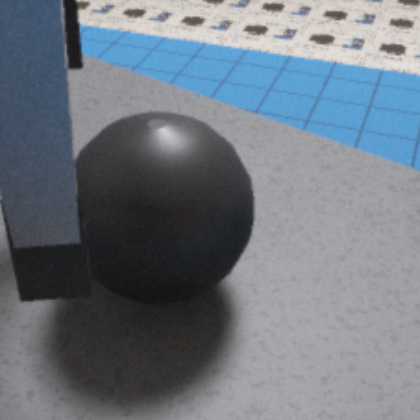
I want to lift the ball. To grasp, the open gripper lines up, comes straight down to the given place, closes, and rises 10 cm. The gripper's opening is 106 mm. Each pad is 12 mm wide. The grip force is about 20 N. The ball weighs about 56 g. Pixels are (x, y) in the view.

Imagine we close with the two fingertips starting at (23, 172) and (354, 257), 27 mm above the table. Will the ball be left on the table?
No.
